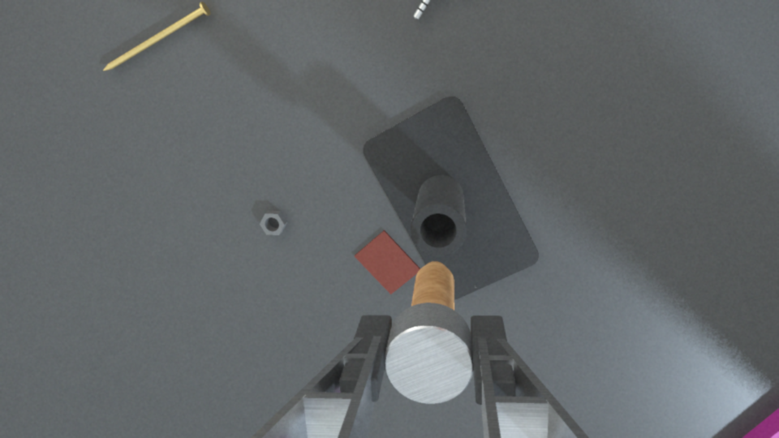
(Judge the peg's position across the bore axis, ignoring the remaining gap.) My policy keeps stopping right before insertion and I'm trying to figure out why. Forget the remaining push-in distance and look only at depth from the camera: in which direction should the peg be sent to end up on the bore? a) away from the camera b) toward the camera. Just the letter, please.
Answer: b
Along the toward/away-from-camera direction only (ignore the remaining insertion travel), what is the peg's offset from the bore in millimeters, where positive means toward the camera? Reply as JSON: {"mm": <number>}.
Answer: {"mm": -15.0}
